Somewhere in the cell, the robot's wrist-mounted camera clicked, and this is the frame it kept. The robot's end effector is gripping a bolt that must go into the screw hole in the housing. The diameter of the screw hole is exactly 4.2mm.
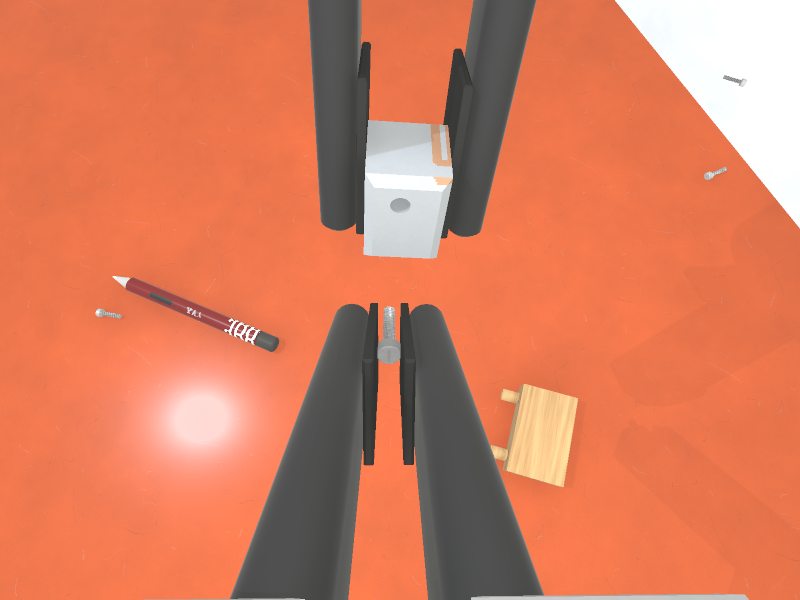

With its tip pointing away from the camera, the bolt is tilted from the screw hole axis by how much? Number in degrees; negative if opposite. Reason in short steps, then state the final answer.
If it were straight, the bolt would be seen about 56° from end-on
It's seen about 39° from end-on
Its rear end leans 56 - 39 = 17° toward the camera, so its tip points away from the camera
=> +17

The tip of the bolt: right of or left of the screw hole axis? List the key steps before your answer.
Tip at (389, 310), screw hole at (400, 205)
Gap along the axis ≈ 3.7 mm
Pushed straight in, it lands at (389, 298)
Its miss has a component of 10.1 px left
Scale that way ≈ 4.29 px/mm
Offset = 10.1 / 4.29 = 2.4 mm
=> Left

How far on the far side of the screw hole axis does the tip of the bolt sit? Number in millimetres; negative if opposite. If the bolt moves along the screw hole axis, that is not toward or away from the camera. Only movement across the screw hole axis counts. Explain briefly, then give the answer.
Tip at (389, 310), screw hole at (400, 205)
Gap along the axis ≈ 3.7 mm
Pushed straight in, it lands at (389, 298)
Its miss has a component of 91.6 px away from the camera
Scale that way ≈ 2.78 px/mm
Offset = 91.6 / 2.78 = 32.9 mm
=> +32.9

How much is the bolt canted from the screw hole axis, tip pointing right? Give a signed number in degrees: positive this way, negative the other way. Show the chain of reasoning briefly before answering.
Tip at (389, 310)
10 mm back along its center line: (389, 336)
If it were straight, that would be at (388, 344)
The difference has a component of 0.4 px right
At about 4.12 px/mm, that's 0.4 / 4.12 = 0.1 mm
Its rear end leans asin(0.1 / 10) = 1° that way, so its tip points left
=> -1

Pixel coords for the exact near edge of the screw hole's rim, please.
(400, 198)

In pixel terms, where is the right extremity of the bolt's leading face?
(395, 310)

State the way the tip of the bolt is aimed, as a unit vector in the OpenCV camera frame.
[-0.02, -0.61, 0.79]

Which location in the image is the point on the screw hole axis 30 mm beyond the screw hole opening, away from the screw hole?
(400, 330)
